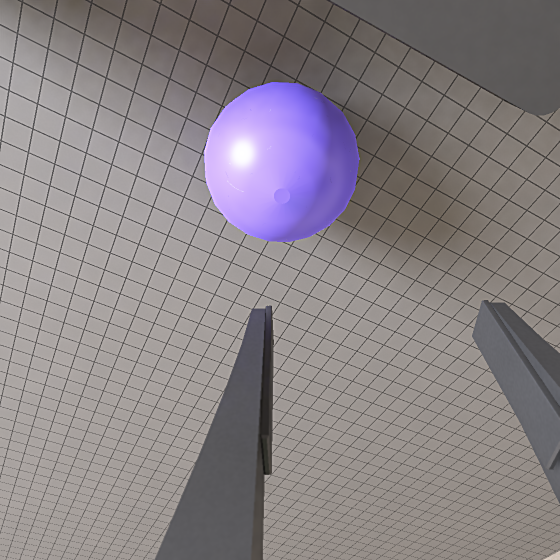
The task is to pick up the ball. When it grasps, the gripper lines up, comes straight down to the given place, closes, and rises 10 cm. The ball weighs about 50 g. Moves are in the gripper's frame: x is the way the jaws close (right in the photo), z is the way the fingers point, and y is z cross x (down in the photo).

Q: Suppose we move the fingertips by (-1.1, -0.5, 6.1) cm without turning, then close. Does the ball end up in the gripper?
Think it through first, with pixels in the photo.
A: Open fingertips: (245, 210) and (388, 206)
Their height above the table: 2.6 cm
Way in: a finger hits the ball at (238, 219).
Answer: No
